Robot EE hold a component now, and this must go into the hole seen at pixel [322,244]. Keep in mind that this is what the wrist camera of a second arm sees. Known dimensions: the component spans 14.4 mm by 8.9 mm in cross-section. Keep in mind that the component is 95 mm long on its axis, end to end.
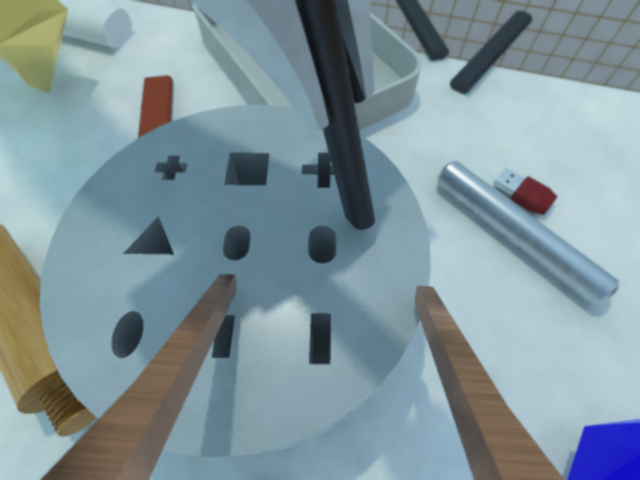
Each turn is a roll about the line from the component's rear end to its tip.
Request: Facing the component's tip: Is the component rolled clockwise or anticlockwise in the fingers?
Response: anticlockwise
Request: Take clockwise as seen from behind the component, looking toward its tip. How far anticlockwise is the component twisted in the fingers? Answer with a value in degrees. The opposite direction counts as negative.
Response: -15
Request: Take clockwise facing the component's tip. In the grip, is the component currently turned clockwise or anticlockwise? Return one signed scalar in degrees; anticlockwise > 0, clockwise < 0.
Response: 15
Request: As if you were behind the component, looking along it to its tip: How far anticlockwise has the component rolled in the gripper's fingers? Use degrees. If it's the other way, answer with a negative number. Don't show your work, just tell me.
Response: -15
